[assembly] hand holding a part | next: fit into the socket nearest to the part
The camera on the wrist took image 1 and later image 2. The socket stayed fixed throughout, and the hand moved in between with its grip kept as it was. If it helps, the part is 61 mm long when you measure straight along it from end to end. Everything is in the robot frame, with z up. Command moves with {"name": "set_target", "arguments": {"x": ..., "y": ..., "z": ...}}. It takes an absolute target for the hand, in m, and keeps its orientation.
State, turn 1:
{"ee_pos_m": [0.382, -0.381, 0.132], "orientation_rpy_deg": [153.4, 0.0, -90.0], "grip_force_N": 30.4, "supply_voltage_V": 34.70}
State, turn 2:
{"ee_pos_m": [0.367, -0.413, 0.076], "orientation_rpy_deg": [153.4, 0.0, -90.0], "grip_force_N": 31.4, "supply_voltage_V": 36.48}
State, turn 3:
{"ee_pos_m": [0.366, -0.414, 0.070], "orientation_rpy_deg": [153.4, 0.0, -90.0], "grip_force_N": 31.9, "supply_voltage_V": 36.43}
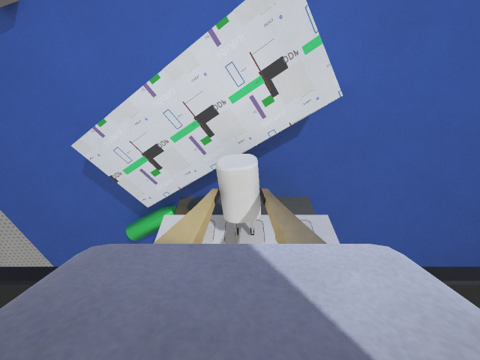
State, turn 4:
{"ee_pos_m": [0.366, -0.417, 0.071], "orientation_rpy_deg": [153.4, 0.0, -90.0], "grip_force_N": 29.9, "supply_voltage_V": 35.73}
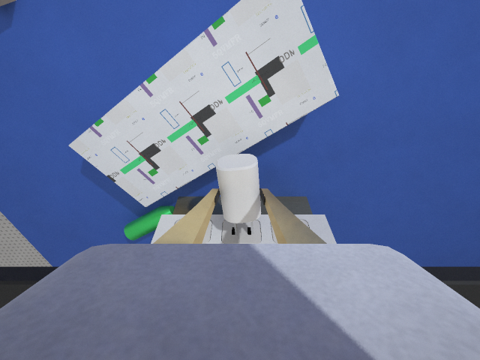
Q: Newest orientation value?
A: [153.4, 0.0, -90.0]
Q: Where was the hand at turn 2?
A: [0.367, -0.413, 0.076]
